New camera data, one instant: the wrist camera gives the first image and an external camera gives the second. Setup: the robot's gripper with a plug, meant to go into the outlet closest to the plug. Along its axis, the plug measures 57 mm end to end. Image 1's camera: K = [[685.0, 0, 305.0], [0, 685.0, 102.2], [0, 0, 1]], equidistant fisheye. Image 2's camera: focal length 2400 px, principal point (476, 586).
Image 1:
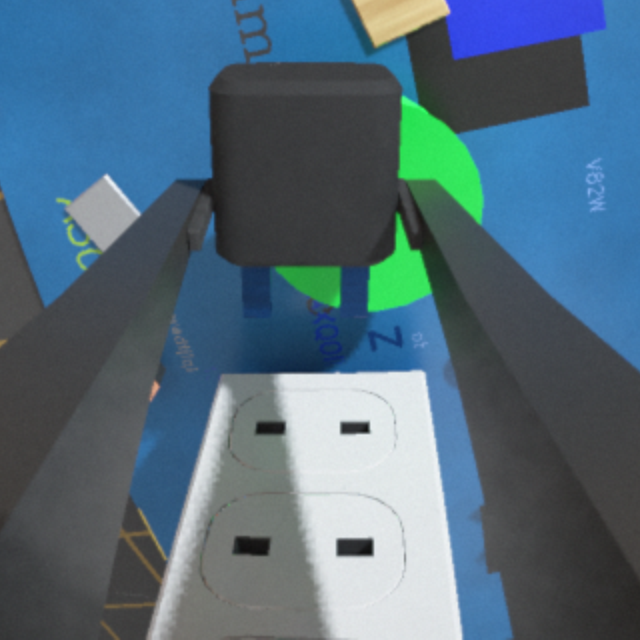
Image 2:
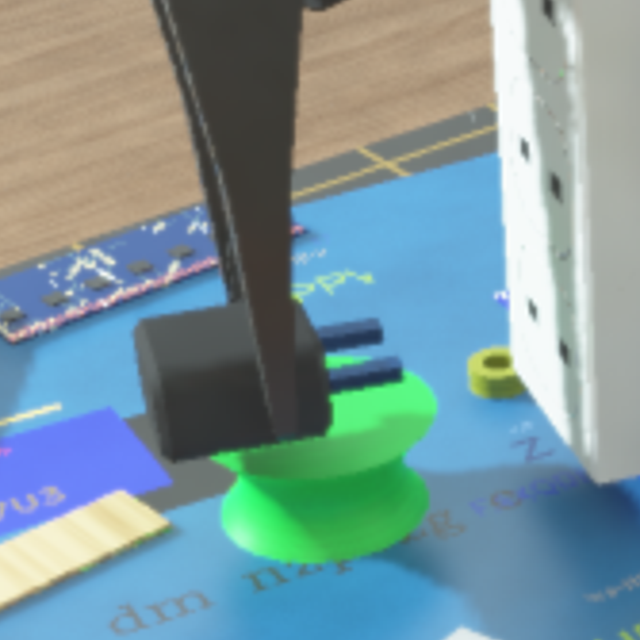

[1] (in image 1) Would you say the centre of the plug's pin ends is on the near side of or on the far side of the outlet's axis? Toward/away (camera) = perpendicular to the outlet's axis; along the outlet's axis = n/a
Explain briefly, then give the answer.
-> Image 1: tip at (305, 315), outlet at (312, 428)
Image 2: tip at (391, 349), outlet at (547, 331)
Let g be the gap along the axis, d the offset away from image 1's camera, and s the offset to the right in image 1
s ≈ 0.0 mm
In image 1 it looks 26.3 mm out along the axis: 0.76 g + 0.65 d = 26.3
In image 2 it looks -3.2 mm across the axis (down is positive): 0.91 d - 0.41 s = -3.2
Solving: g = 37.6 mm, d = -3.5 mm
=> near side

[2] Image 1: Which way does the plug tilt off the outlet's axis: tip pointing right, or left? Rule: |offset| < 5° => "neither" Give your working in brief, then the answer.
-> Tip at (305, 315)
50 mm back along its center line: (305, 103)
If it were straight, that would be at (292, 103)
The difference has a component of 12.6 px right
At about 4.88 px/mm, that's 12.6 / 4.88 = 2.6 mm
Its rear end leans asin(2.6 / 50) = 3° that way, so its tip points left
=> neither

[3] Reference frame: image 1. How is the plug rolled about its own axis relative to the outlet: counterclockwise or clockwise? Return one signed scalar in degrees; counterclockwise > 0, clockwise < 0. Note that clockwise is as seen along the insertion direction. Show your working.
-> Across its tip, its midline runs from (244, 314) to (367, 314)
Matched to the outlet, that would run from (244, 312) to (367, 316)
So it's rolled about 3° counterclockwise
=> 3

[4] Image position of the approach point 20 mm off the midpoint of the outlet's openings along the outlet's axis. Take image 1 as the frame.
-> (308, 367)

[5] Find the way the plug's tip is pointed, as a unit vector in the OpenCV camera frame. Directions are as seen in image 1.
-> [0.00, 0.97, 0.24]

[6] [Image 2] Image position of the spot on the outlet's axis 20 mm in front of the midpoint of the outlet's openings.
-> (466, 348)

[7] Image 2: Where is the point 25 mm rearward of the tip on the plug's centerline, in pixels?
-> (284, 367)

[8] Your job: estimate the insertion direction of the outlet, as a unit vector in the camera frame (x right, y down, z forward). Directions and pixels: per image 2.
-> [0.95, -0.22, 0.22]

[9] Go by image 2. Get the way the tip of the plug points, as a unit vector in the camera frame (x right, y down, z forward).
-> [0.97, -0.19, 0.18]

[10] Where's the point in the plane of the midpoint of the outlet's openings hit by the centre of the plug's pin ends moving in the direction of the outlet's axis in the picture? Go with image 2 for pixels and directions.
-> (546, 317)

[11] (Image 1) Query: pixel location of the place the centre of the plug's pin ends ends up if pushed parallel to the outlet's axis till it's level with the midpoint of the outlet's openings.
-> (313, 436)
